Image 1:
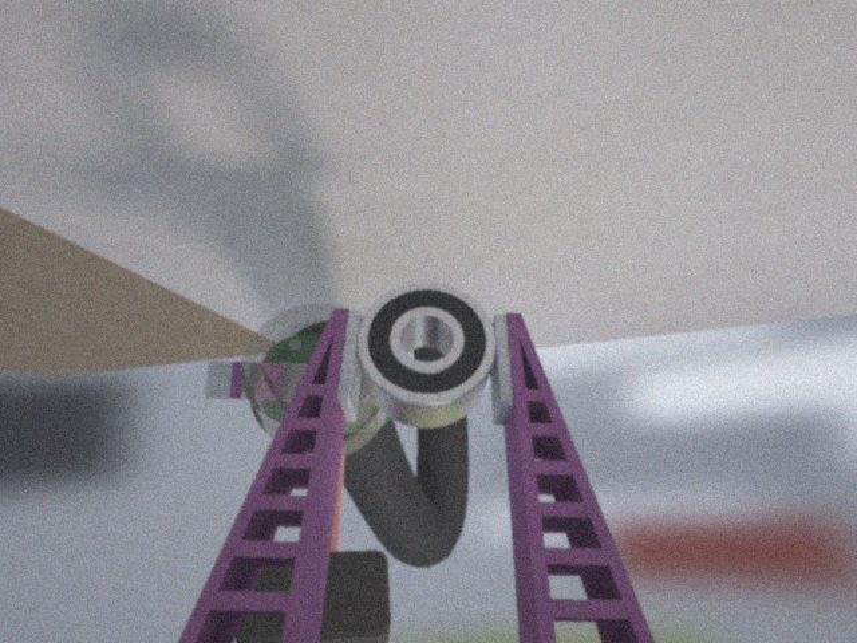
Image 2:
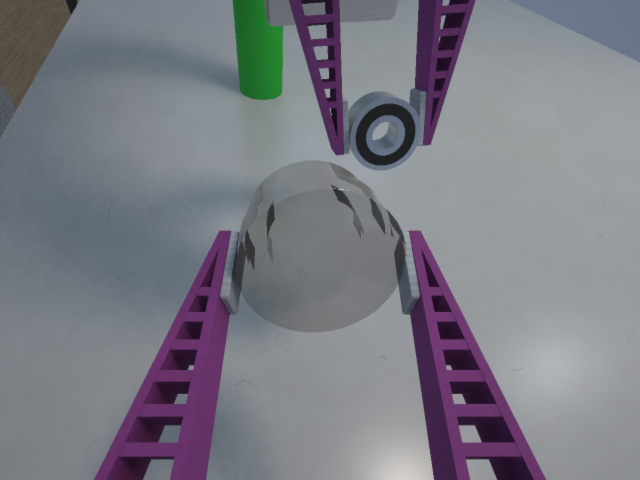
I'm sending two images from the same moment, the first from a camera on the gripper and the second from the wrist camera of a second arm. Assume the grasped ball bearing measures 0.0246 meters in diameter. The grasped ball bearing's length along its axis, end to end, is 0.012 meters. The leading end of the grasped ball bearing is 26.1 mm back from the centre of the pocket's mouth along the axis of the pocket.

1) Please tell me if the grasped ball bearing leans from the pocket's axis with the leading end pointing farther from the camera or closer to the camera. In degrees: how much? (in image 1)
2° farther
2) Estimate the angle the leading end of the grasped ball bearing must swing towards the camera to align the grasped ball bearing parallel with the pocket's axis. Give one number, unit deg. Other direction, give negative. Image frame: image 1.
2
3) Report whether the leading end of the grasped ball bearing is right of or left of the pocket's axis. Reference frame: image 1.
right
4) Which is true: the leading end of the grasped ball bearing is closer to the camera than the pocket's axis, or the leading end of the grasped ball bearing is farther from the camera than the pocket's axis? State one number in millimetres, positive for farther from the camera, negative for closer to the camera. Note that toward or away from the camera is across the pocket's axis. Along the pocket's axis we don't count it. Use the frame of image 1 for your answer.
-23.1
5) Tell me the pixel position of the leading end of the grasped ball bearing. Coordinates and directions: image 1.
[425, 367]
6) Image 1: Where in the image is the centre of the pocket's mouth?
[311, 359]
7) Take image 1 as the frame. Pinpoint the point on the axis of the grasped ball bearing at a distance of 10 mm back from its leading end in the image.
[426, 343]
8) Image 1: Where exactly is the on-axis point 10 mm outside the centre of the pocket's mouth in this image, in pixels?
[303, 339]
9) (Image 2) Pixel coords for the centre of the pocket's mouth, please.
[310, 221]
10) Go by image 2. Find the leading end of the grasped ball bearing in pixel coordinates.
[385, 136]
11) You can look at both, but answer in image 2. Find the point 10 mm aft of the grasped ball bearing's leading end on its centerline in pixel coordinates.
[377, 128]
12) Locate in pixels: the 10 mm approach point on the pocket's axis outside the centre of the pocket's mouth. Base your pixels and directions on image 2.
[306, 207]
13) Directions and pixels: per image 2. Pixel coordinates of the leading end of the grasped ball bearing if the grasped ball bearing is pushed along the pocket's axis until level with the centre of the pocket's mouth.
[415, 158]
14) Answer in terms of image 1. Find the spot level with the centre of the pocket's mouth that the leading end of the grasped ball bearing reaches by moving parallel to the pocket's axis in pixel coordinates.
[424, 417]
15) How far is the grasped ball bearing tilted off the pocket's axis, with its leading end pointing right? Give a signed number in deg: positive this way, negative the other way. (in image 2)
0
